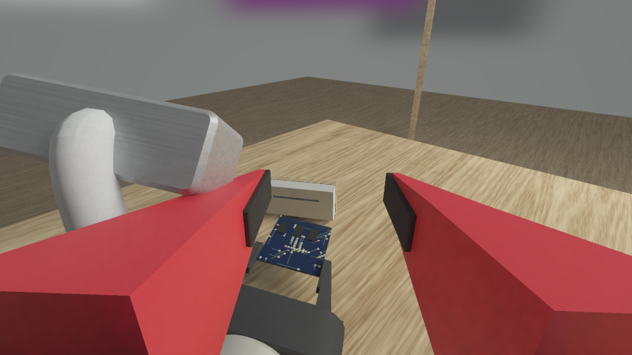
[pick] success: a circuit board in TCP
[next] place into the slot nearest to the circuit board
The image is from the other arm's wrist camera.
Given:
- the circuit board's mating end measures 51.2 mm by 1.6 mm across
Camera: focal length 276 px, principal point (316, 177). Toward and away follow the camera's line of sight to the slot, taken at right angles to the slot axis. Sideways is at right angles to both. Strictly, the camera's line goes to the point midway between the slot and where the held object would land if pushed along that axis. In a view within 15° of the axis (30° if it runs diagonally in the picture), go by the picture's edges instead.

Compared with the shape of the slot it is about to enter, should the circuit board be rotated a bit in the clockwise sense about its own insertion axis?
No
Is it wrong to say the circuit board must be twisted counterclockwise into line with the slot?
No
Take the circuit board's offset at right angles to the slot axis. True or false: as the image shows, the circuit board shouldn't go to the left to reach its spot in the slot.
False
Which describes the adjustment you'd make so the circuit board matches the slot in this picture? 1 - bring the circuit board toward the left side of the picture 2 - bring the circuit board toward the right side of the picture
1
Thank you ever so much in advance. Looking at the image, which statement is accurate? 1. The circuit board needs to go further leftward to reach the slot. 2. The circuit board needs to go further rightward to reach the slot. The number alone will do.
1
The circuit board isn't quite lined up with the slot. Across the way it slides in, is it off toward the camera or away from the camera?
toward
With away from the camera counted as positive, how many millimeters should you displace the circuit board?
10 mm
